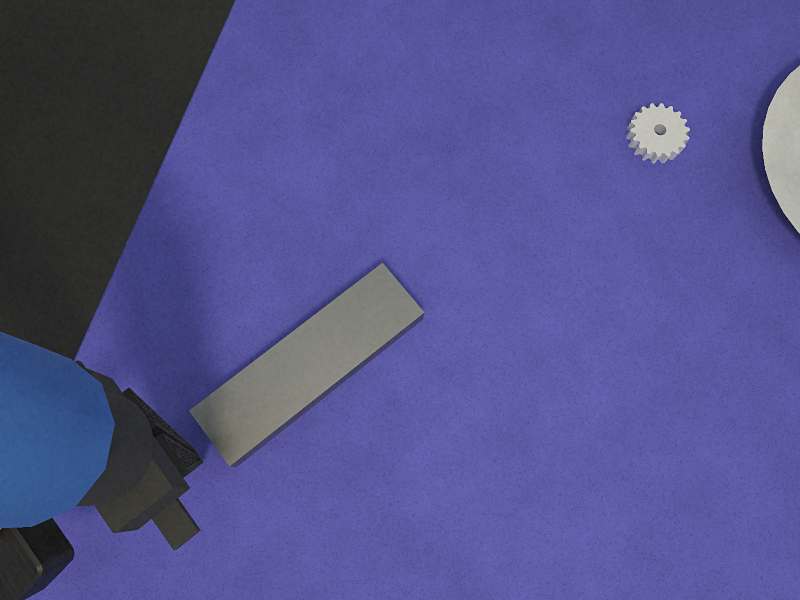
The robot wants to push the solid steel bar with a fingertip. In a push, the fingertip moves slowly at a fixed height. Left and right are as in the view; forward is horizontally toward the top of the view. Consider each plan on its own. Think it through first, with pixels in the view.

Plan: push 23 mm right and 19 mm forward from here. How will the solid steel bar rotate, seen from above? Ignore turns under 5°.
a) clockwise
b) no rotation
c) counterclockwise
Center of mass: [310, 363]
Path: [188, 461] to [225, 433]
Looking along the push, its line passes 1 mm right of the center of mass.
That leaves almost no lever to turn it.
Answer: b

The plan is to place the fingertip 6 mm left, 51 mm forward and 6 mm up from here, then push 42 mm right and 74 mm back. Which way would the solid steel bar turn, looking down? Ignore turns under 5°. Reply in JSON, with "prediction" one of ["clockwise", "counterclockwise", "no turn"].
Center of mass: [310, 363]
Path: [183, 382] to [239, 497]
Looking along the push, its line passes 80 mm right of the center of mass.
Pushing on the right turns it counterclockwise.
Answer: {"prediction": "counterclockwise"}

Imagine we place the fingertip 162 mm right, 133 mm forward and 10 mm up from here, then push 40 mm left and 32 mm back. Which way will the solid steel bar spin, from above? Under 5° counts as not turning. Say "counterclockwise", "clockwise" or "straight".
Center of mass: [310, 363]
Path: [434, 264] to [376, 309]
The line of the push goes through the center of mass.
That leaves almost no lever to turn it.
Answer: straight
